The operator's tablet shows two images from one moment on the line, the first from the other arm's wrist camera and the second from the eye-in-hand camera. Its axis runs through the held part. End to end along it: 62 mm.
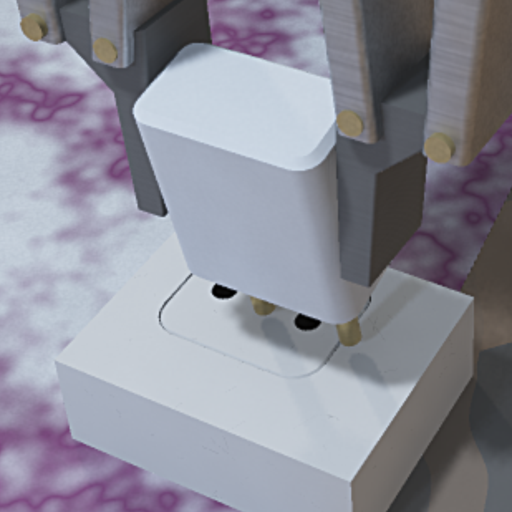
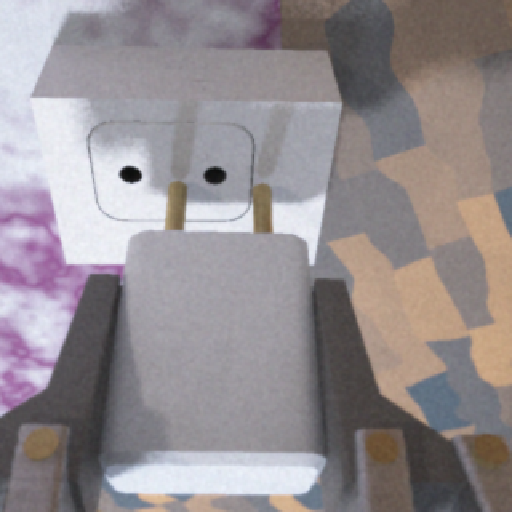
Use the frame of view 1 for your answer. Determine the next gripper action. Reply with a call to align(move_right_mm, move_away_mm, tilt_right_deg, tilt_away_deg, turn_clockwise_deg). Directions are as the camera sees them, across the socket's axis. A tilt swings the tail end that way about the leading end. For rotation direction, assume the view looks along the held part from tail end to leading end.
align(-7.6, 7.7, 7, 7, 0)
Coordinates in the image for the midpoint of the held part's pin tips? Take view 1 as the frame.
(307, 323)
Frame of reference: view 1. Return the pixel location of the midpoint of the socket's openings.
(265, 305)
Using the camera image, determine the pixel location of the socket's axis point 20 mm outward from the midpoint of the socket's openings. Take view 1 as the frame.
(258, 229)
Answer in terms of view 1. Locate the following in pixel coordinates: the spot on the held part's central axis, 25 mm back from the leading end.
(285, 241)
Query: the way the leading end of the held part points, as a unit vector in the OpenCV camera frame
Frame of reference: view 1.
[0.09, 0.70, 0.71]
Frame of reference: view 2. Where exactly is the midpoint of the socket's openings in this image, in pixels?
(173, 175)
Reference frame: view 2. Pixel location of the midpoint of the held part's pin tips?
(220, 186)
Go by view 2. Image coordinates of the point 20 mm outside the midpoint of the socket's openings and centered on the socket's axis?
(167, 238)
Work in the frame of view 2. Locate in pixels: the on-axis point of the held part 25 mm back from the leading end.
(217, 282)
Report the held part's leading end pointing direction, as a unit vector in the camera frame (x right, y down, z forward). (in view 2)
[0.00, -0.77, 0.63]
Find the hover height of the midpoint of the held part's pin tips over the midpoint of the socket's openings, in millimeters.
1.7 mm
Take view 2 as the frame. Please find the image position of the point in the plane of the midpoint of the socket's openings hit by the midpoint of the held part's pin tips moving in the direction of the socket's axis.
(220, 182)
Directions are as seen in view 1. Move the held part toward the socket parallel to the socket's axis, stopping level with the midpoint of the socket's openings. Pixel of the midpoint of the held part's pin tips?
(308, 329)
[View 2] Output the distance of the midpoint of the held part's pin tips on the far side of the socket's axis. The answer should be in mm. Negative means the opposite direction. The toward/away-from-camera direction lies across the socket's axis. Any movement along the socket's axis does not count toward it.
1.5
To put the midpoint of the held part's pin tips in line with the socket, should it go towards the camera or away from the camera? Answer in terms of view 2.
Towards
